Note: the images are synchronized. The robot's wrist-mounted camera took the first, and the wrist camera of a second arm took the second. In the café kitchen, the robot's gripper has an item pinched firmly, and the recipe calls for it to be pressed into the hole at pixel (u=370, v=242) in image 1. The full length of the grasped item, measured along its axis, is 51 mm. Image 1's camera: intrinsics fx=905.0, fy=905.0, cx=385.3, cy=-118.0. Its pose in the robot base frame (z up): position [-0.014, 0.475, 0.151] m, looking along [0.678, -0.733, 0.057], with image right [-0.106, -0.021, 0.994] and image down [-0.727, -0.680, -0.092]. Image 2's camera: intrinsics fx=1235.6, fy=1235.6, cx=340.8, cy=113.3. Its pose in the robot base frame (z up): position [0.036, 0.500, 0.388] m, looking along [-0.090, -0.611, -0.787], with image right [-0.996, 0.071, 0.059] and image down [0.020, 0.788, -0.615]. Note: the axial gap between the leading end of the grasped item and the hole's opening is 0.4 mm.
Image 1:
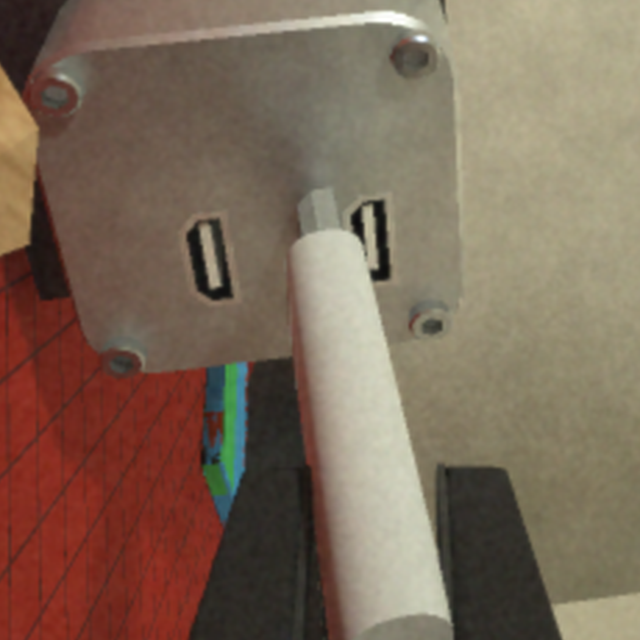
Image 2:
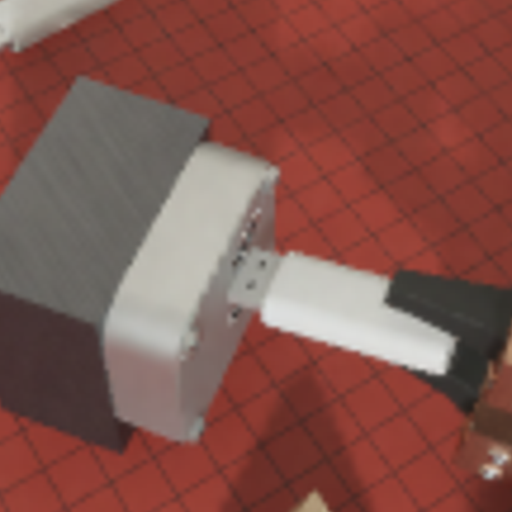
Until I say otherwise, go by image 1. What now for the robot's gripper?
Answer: Tilt the item's rear end 7° left, pivoting on its tip. Turn it 4° counterclockwise, as seen from its rear end. Shift the item 7.2 mm right and 3.2 mm to the far side. Then guide it straight in.
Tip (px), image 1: (315, 230)
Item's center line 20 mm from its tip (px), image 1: (339, 360)
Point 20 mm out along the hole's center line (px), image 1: (383, 374)
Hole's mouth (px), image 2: (243, 247)
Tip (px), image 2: (239, 276)
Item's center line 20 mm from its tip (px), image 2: (322, 299)
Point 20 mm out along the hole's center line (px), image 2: (327, 276)
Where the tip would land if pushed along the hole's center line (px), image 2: (237, 275)
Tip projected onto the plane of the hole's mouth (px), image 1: (315, 228)
